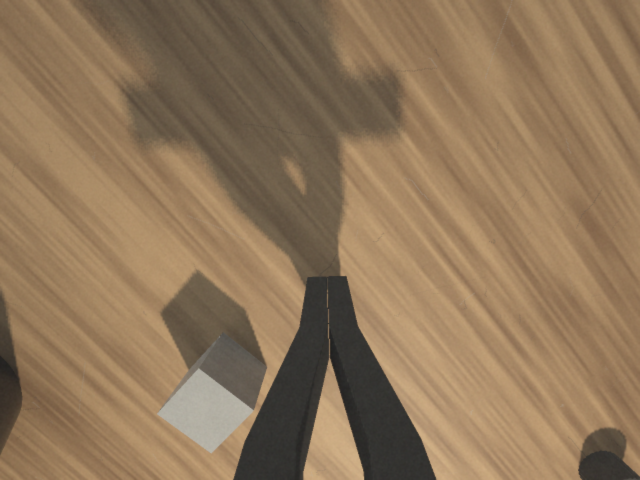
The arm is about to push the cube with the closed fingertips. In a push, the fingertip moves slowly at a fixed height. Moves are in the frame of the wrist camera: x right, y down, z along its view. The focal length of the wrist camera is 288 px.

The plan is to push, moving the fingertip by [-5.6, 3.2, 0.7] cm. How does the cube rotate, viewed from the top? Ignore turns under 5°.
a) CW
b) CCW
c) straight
b

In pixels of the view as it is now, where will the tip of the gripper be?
[204, 359]

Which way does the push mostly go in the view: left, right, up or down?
left

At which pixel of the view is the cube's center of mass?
[217, 388]

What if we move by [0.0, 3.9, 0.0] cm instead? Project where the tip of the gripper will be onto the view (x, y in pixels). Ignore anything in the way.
[327, 382]

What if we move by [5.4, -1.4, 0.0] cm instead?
[450, 261]

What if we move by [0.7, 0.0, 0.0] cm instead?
[342, 292]
